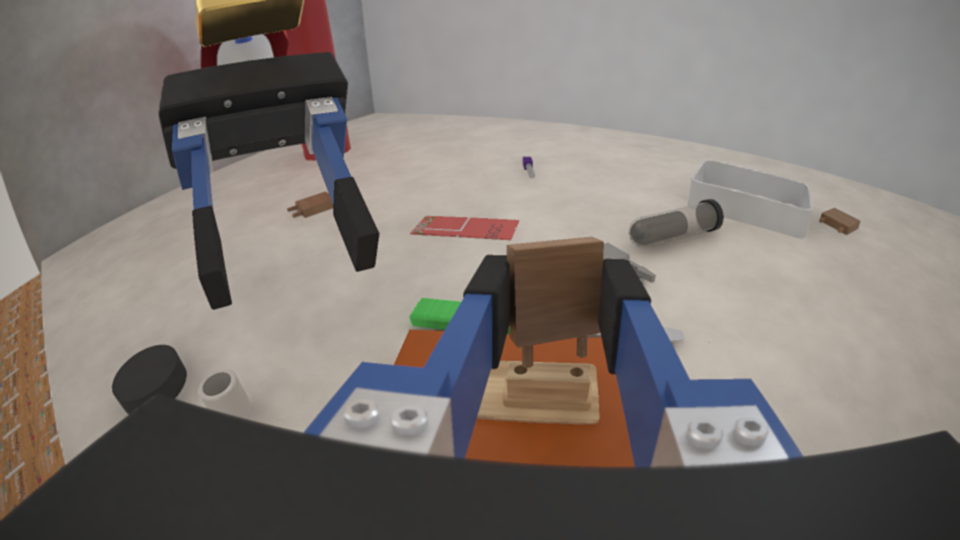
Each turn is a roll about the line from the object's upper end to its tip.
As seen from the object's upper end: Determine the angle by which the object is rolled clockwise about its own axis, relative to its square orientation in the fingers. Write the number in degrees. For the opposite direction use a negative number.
-23

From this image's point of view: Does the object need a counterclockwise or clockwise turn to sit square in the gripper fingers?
Clockwise

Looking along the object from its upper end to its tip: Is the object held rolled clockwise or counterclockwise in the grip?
Counterclockwise
